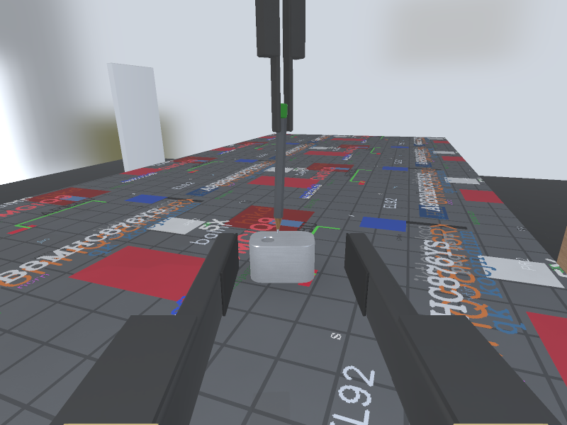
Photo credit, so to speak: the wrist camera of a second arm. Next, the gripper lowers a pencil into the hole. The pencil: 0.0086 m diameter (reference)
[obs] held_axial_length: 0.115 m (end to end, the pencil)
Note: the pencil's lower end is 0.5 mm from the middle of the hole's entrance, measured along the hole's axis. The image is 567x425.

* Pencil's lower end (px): (277, 232)
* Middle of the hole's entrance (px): (267, 239)
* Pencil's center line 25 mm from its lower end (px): (278, 207)
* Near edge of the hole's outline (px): (267, 242)
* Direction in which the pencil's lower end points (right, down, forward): [-0.04, 0.95, 0.32]
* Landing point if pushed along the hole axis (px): (277, 233)
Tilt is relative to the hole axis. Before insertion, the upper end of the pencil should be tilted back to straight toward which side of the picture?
Left
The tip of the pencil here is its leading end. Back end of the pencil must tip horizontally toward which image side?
Left
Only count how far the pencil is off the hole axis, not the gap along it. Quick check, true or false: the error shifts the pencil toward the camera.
False
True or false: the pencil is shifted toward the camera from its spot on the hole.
False
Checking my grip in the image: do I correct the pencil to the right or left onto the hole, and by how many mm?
Left, 9.1 mm
